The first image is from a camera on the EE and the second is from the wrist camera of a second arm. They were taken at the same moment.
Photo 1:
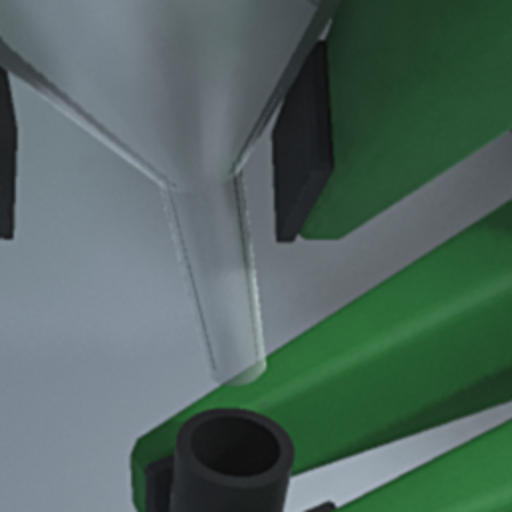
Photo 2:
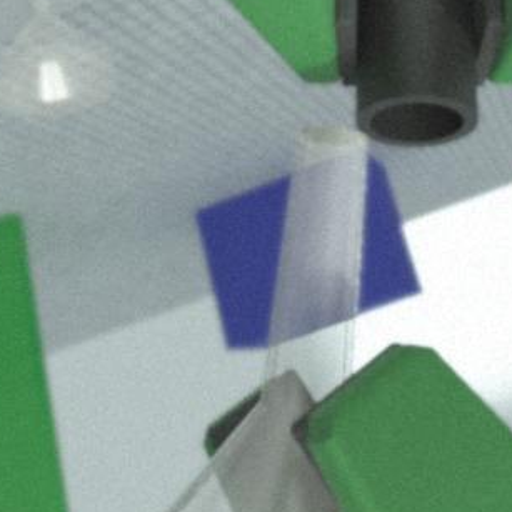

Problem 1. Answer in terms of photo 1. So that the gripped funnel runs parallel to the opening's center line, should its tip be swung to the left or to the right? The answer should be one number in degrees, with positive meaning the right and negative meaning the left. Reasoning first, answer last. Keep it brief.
Tip at [236, 366]
30 mm back along its center line: [197, 157]
If it were straight, that would be at [267, 148]
The difference has a component of 67.8 px to the left
At about 9.24 px/mm, that's 67.8 / 9.24 = 7.3 mm
Its tail end leans asin(7.3 / 30) = 14° that way, so its tip points to the right
=> -14
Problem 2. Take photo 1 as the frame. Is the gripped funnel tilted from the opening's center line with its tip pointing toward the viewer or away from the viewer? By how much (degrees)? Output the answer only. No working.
4° away
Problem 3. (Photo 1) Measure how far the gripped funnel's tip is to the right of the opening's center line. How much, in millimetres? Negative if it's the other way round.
-1.2
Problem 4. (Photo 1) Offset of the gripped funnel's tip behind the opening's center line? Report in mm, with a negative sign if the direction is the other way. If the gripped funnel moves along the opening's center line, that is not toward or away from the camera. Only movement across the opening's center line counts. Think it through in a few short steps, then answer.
Photo 1: tip at [236, 366], opening at [235, 445]
Photo 2: tip at [333, 133], opening at [416, 123]
Let g be the gap along the axis, d the offset away from photo 1's camera, and s the offset to the right in photo 1
s ≈ -1.2 mm
In photo 1 it looks 10.0 mm out along the axis: 0.75 g + 0.67 d = 10.0
In photo 2 it looks 0.8 mm out along the axis: 0.91 g - 0.27 d - 0.32 s = 0.8
Solving: g = 3.7 mm, d = 10.8 mm
=> 10.8
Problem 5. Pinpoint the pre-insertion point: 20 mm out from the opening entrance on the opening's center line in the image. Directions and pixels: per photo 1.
[255, 308]
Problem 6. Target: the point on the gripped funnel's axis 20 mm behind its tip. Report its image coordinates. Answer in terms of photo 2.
[314, 321]
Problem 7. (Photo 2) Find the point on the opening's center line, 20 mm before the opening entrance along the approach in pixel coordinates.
[420, 294]
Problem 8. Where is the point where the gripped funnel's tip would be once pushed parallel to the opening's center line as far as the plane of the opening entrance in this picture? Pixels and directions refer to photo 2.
[333, 102]
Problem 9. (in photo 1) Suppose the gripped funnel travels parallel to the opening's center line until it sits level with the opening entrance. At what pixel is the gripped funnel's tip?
[233, 389]
